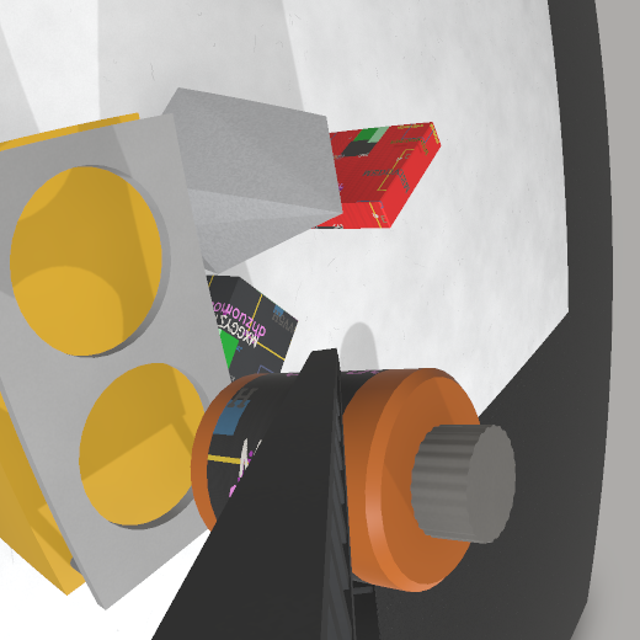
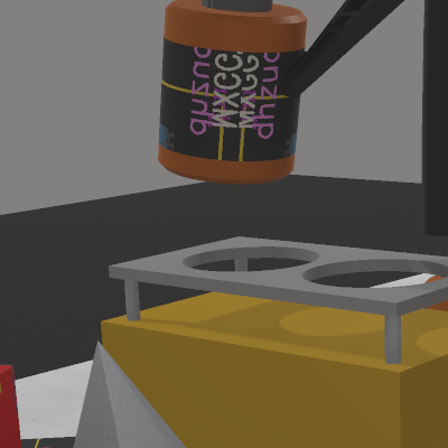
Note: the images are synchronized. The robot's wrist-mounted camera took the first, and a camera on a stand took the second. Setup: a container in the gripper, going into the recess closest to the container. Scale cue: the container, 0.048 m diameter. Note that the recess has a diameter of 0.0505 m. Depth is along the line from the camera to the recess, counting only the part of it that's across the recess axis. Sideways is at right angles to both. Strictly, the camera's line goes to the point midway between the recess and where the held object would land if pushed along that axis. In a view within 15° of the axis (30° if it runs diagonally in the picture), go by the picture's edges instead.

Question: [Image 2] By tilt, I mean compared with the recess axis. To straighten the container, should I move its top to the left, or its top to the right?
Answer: Top to the left

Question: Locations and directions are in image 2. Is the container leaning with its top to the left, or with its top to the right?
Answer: Top to the right

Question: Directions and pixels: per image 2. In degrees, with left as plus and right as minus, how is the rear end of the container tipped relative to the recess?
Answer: -7°

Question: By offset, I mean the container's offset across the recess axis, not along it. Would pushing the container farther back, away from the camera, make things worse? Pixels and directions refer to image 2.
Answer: No

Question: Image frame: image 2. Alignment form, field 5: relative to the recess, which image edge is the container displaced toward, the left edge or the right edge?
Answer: Left edge

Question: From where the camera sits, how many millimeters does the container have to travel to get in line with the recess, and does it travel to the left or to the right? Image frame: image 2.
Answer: 7.5 mm, to the right

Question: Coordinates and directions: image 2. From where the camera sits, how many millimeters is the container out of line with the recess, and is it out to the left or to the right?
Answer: 7.5 mm, to the left

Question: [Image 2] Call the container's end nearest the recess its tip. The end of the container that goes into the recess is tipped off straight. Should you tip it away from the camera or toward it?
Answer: toward

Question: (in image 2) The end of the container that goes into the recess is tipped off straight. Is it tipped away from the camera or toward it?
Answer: away

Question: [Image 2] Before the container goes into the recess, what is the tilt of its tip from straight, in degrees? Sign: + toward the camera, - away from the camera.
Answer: -7°
